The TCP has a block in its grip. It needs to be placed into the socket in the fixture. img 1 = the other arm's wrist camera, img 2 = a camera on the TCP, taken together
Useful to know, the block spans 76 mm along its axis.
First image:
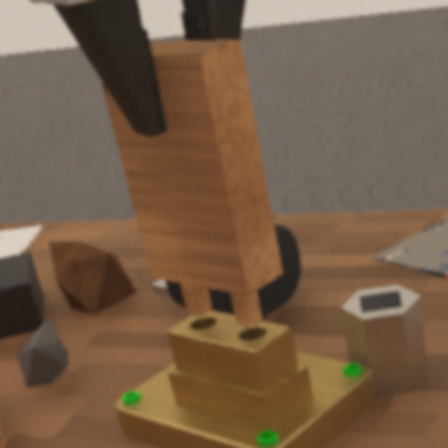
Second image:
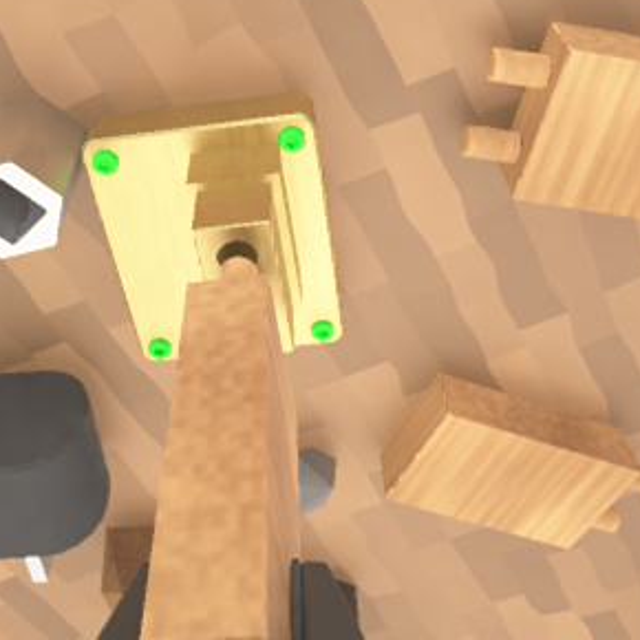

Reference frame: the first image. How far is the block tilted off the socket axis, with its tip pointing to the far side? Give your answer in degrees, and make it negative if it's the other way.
0
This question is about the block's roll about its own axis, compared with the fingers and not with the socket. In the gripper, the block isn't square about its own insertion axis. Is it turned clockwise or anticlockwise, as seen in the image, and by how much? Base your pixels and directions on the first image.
anticlockwise, 8°
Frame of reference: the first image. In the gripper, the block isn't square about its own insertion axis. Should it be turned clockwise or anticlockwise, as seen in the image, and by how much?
clockwise, 8°
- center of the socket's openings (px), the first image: (227, 328)
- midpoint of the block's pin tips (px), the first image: (224, 316)
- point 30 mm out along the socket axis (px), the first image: (206, 233)
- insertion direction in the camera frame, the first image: [0.16, 0.85, 0.50]
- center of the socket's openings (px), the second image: (245, 294)
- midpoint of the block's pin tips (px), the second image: (246, 307)
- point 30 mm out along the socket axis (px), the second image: (240, 408)
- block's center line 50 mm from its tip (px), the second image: (238, 532)
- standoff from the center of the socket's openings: 4 mm
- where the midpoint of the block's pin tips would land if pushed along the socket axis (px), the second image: (247, 293)
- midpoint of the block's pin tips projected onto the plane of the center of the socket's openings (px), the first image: (227, 329)
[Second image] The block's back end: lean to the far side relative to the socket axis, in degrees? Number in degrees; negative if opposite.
0
